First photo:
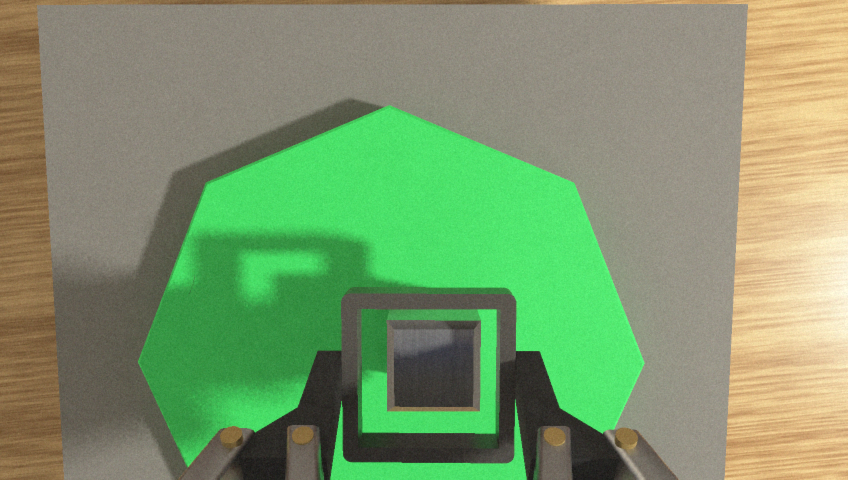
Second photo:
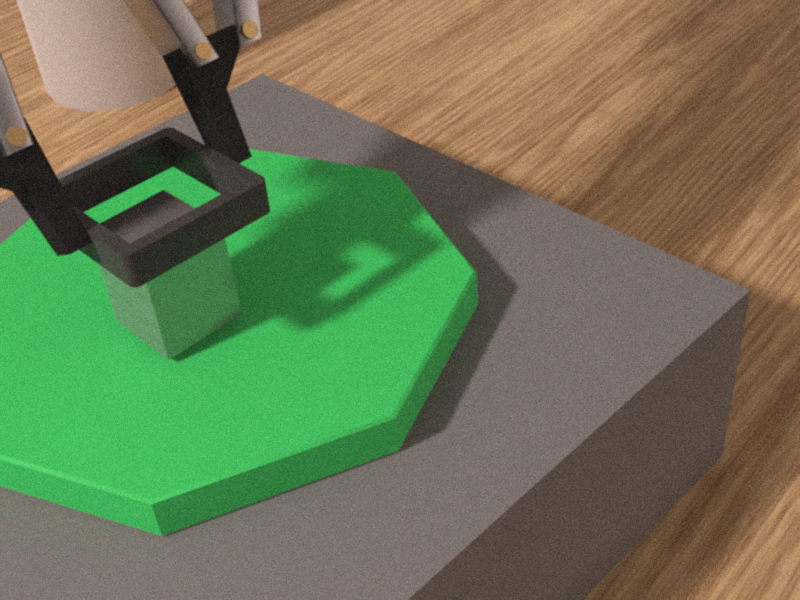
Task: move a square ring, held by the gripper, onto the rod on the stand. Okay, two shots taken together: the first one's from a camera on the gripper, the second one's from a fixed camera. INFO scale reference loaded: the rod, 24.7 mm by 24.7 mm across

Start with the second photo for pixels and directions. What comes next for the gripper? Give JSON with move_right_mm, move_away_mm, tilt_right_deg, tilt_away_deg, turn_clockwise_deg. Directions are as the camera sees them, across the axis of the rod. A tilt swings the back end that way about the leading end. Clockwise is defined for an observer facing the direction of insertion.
{"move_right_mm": -1.3, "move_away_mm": -0.4, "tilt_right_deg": -1, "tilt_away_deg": 0, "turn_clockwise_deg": 0}
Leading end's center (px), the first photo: [428, 368]
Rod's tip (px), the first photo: [433, 368]
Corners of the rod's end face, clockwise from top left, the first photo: [393, 329], [473, 329], [473, 406], [394, 406]
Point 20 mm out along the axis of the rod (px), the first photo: [434, 393]
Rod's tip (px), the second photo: [153, 221]
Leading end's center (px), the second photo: [157, 217]
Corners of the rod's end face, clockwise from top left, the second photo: [96, 224], [162, 189], [209, 217], [142, 255]
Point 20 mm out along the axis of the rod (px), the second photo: [134, 153]
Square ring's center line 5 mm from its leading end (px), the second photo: [153, 201]
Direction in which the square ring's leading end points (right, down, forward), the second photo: [0.06, 0.77, 0.63]
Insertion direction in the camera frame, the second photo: [0.07, 0.77, 0.63]
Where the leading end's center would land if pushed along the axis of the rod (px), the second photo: [157, 219]
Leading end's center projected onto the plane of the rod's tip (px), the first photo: [428, 367]
